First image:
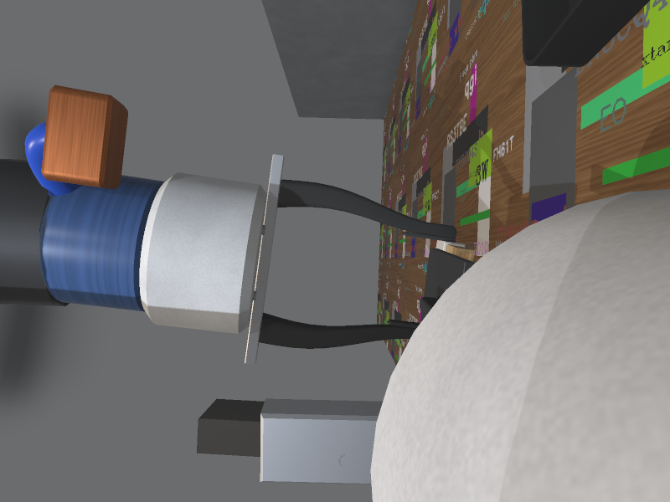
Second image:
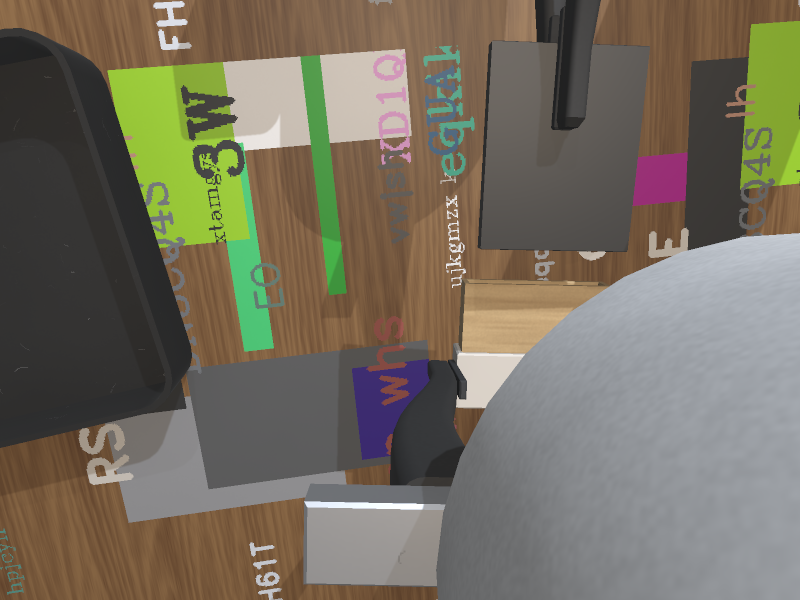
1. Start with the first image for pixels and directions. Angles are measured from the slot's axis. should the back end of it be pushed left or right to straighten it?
left
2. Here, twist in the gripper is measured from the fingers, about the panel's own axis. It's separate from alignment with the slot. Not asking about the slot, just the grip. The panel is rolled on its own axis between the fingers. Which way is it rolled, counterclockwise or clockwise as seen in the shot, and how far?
Clockwise, 4.9°
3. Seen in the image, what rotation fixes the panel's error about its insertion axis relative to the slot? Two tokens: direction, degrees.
clockwise 2.5
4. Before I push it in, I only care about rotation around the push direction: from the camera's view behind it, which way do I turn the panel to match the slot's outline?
Clockwise
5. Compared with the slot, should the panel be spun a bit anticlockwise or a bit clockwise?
clockwise
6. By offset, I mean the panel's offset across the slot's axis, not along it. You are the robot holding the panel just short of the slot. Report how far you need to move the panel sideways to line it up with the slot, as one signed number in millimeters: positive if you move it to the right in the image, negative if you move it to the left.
+17.1 mm
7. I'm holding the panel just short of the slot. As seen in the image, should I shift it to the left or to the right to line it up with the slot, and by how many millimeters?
To the right, 17.1 mm
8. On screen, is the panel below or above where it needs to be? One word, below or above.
above
